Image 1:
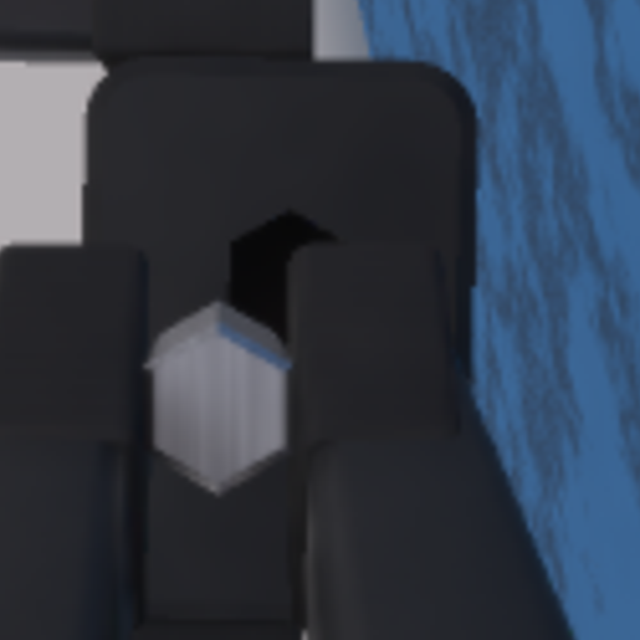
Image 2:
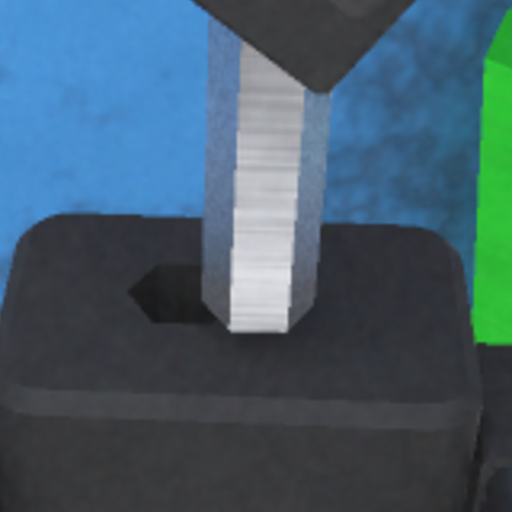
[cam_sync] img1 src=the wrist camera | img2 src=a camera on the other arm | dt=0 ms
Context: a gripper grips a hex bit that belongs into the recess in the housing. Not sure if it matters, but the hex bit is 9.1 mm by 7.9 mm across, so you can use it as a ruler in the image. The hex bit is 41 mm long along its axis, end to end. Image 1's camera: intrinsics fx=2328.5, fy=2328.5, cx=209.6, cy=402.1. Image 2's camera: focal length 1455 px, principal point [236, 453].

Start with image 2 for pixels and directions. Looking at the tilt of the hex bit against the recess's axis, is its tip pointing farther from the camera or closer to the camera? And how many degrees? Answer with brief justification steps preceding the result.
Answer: If it were straight, the hex bit would be seen about 53° from end-on
It's seen about 54° from end-on
Its tail end leans 54 - 53 = 1° farther from the camera, so its tip points closer to the camera
So: 1 degree closer
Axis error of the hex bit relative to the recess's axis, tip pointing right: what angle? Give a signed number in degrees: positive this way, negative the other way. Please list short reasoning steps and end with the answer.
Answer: Tip at [257, 307]
20 mm back along its center line: [270, 82]
If it were straight, that would be at [268, 83]
The difference has a component of 1.9 px right
At about 13.85 px/mm, that's 1.9 / 13.85 = 0.1 mm
Its tail end leans asin(0.1 / 20) = 0° that way
So: 0
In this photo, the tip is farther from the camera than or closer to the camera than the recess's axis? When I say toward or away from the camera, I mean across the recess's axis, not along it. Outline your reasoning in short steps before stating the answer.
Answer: Tip at [257, 307], recess at [184, 293]
Gap along the axis ≈ 2.4 mm
Pushed straight in, it lands at [256, 331]
Its miss has a component of 35.6 px closer to the camera
Scale that way ≈ 7.19 px/mm
Offset = 35.6 / 7.19 = 5.0 mm
So: closer
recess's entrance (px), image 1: [289, 278]
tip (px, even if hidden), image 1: [218, 365]
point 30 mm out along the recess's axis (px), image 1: [297, 284]
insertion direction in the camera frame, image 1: [0.02, -0.06, 1.00]
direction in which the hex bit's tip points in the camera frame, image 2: [-0.04, 0.75, 0.66]
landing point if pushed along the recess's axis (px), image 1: [219, 364]
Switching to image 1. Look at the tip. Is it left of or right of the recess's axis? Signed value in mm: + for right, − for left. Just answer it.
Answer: -5.0
